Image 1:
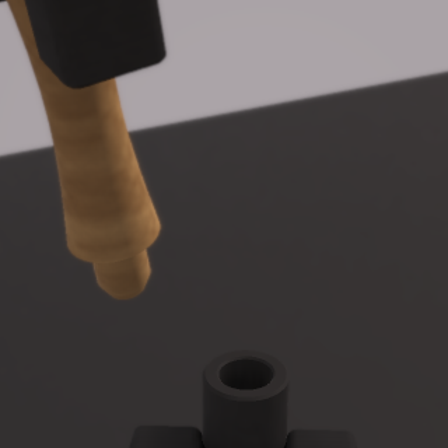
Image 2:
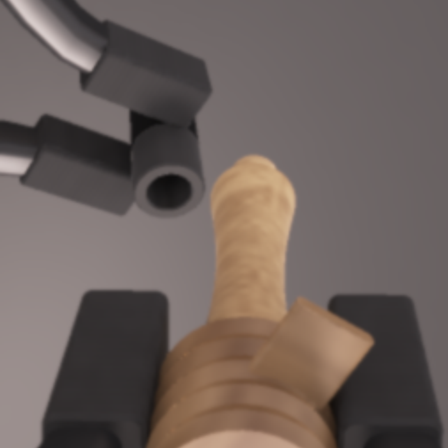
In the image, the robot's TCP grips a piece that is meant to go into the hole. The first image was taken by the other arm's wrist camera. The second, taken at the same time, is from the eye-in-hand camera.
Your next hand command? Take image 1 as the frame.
Swing the piece's tail end 7 deg to the right and 14 deg further from the camera, pivoting on its tip. Shift the piece 16.9 mm to the right and 6.3 mm nearer to the camera. Then slide it straight in.
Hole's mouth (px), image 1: (245, 372)
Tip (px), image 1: (127, 287)
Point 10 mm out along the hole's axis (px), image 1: (247, 310)
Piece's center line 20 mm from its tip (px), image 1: (99, 171)
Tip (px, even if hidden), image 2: (254, 170)
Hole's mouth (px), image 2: (169, 192)
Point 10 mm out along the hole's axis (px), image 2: (173, 233)
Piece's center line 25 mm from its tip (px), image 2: (250, 257)
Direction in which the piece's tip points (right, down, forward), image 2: [-0.01, -0.28, 0.96]
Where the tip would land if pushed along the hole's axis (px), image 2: (245, 128)
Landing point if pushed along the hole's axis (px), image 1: (129, 352)

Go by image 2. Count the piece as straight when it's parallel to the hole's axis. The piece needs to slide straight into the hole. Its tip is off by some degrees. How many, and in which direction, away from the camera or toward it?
14 degrees, away from the camera.

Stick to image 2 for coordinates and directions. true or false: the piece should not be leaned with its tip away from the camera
true
